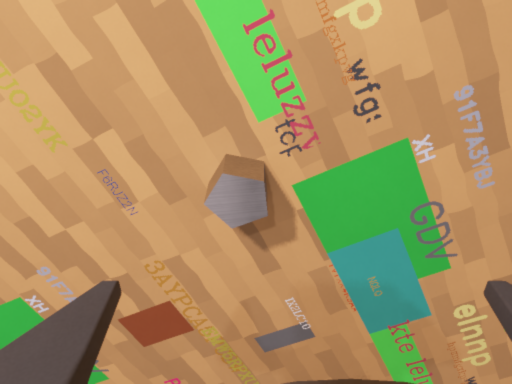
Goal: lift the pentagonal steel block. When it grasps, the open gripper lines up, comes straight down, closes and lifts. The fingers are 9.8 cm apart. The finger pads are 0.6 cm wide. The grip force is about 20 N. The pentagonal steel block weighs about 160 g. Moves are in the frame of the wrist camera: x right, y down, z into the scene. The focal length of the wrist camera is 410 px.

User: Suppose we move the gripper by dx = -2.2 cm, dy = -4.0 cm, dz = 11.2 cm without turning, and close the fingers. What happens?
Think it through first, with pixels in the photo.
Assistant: Open fingertips: (147, 165) and (328, 164)
Their height above the table: 1.5 cm
Way in: clear.
The fingers overlap it by 0.9 cm from their tips.
They only catch its edge, so the first finger pushes it aside.
Answer: A finger catches its edge, and pushes it aside.

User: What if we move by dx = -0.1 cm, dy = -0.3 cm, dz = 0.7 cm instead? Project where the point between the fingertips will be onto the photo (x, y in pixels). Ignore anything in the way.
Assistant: (294, 270)
